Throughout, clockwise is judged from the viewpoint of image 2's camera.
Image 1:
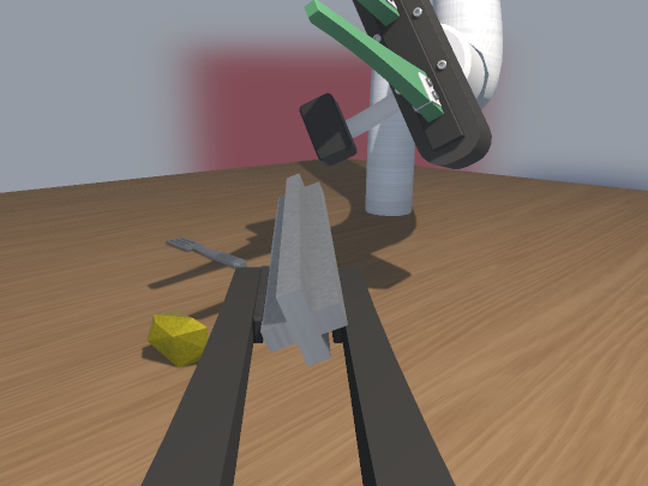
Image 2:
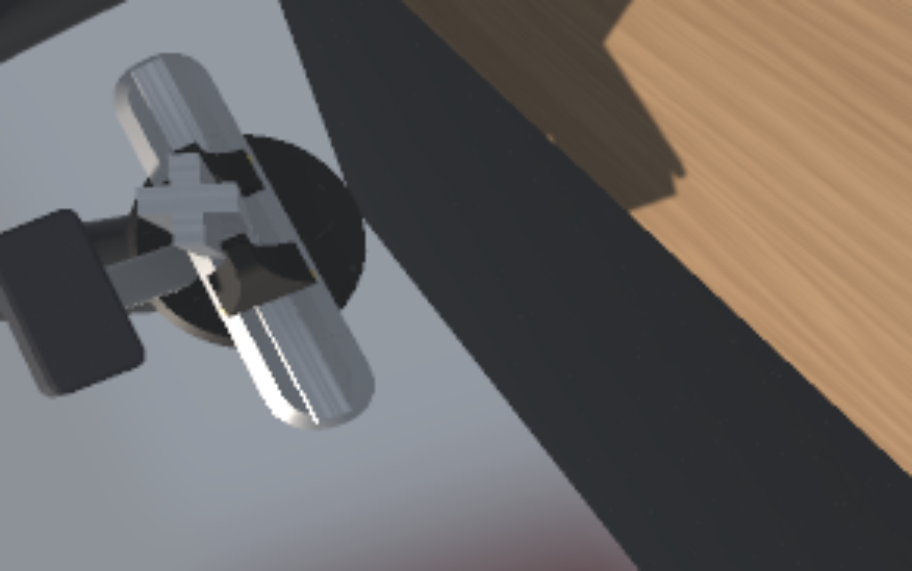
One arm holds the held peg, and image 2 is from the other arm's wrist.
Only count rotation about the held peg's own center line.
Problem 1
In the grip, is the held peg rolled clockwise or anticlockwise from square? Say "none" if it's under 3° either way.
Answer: clockwise
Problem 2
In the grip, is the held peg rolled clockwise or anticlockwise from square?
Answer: clockwise
